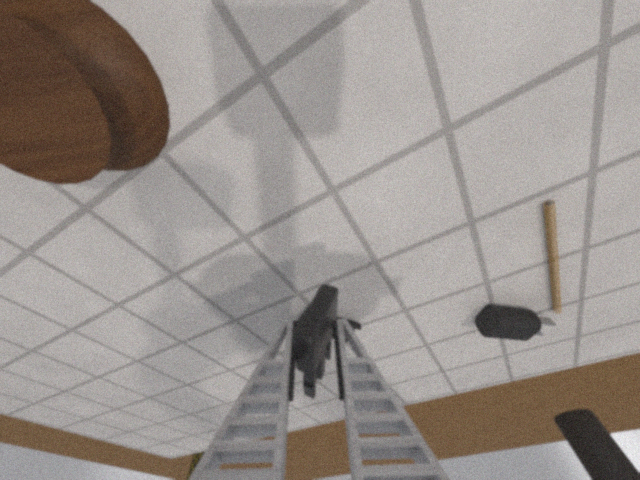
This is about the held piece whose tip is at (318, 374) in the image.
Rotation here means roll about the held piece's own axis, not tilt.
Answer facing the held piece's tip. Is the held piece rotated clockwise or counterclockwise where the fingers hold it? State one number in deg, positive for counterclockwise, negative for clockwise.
+24
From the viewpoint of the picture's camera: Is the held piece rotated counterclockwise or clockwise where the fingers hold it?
clockwise
